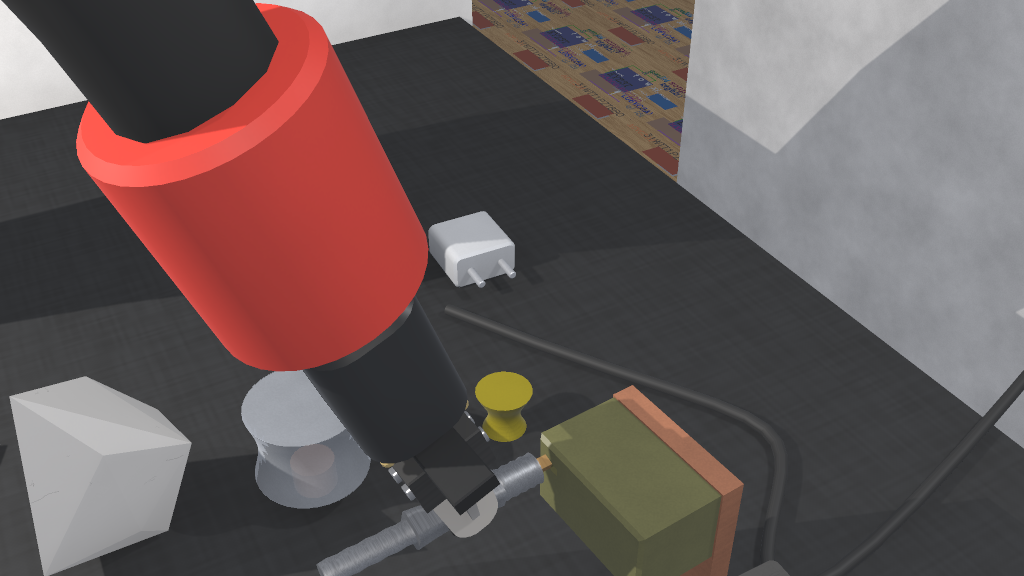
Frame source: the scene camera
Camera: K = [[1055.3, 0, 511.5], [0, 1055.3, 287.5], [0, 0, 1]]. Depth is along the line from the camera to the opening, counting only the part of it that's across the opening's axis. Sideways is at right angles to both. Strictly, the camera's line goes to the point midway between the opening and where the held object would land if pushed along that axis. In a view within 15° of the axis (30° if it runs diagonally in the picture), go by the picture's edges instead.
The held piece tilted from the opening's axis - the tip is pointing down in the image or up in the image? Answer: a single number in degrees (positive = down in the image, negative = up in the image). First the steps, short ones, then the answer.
Tip at (548, 461)
50 mm back along its center line: (426, 522)
If it were straight, that would be at (426, 522)
The difference has a component of 0.1 px down in the image
At about 3.02 px/mm, that's 0.1 / 3.02 = 0.0 mm
Its tail end leans asin(0.0 / 50) = 0° that way
Answer: 0

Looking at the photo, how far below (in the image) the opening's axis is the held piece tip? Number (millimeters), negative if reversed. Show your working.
Tip at (548, 461), opening at (553, 469)
Gap along the axis ≈ 0.2 mm
Pushed straight in, it lands at (548, 460)
Its miss has a component of 9.4 px up in the image
Scale that way ≈ 2.84 px/mm
Offset = 9.4 / 2.84 = 3.3 mm
Answer: -3.3
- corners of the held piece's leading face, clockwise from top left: (545, 454), (552, 463), (550, 467), (544, 458)
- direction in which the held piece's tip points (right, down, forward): [0.83, -0.34, 0.44]
